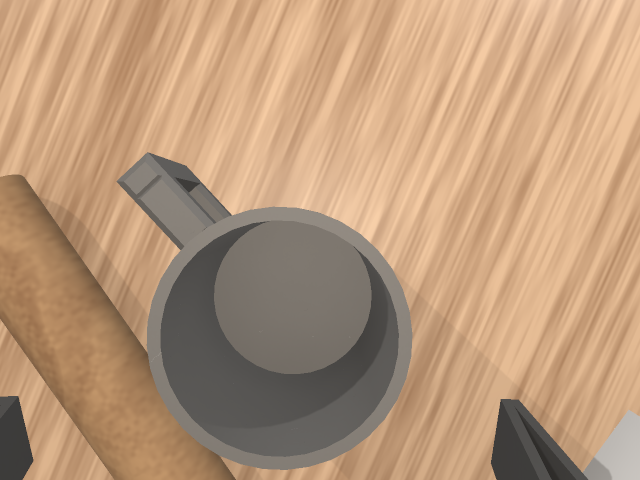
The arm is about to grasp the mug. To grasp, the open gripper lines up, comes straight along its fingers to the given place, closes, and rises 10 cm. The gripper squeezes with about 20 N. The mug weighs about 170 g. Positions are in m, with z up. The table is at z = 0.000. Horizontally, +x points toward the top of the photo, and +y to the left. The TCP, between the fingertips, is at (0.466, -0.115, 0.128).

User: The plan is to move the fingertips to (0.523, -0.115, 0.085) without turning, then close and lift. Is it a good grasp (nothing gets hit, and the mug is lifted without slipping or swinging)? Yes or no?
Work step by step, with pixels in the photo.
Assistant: Open fingertips: (106, 138) and (446, 140)
Their height above the table: 0.085 m
Way in: clear.
Between the pads: nothing. They close 0.010 m to the side of it.
Answer: No

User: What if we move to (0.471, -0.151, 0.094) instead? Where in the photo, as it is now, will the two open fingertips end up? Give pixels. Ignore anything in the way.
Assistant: (250, 354) and (604, 357)

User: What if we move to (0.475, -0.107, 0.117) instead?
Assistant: (11, 365) and (437, 368)
